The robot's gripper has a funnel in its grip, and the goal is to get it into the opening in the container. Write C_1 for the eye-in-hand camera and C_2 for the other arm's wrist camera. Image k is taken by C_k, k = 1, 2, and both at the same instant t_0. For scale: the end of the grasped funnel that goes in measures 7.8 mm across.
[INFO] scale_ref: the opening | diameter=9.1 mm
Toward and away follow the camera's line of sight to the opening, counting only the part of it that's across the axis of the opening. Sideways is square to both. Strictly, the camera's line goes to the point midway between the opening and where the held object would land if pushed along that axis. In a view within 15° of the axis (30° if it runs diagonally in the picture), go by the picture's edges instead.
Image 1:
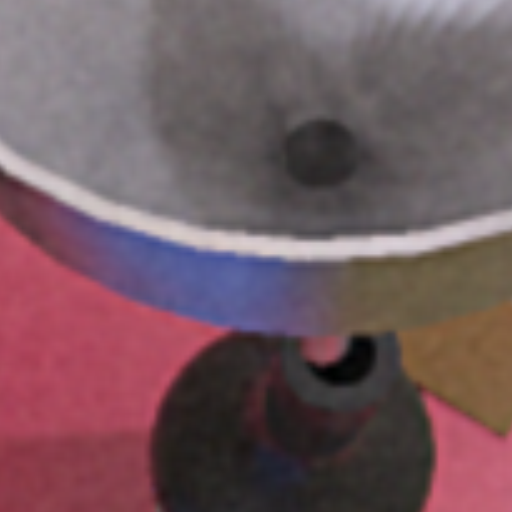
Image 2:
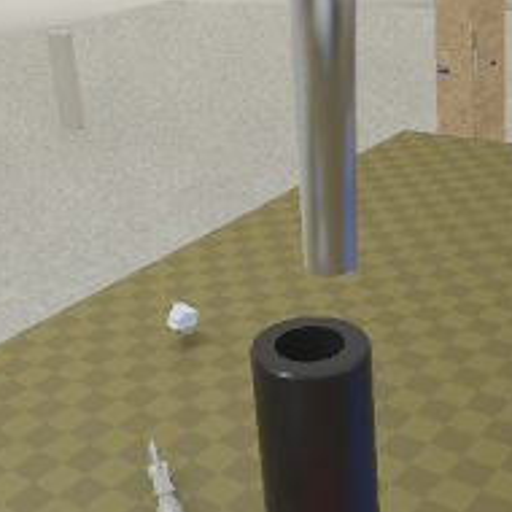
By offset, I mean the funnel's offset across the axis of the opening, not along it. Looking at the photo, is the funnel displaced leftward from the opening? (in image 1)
Yes

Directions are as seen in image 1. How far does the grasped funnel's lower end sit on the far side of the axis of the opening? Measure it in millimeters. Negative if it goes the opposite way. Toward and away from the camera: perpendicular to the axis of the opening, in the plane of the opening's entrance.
-3

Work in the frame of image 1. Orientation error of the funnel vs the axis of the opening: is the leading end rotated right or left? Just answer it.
right

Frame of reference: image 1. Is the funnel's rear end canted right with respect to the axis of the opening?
no
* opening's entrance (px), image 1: (340, 352)
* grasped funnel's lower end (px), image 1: (321, 337)
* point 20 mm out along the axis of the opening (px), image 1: (363, 305)
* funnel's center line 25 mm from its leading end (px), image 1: (321, 257)
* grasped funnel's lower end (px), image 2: (330, 262)
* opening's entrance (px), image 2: (309, 343)
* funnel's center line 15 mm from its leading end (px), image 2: (326, 148)
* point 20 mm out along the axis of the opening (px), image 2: (298, 195)
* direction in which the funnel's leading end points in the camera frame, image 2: [0.06, 0.91, 0.41]
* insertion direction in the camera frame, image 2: [0.08, 0.95, 0.31]
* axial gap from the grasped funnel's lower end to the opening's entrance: 12 mm
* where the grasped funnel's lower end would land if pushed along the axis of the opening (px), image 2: (336, 351)
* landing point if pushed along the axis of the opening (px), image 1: (310, 363)
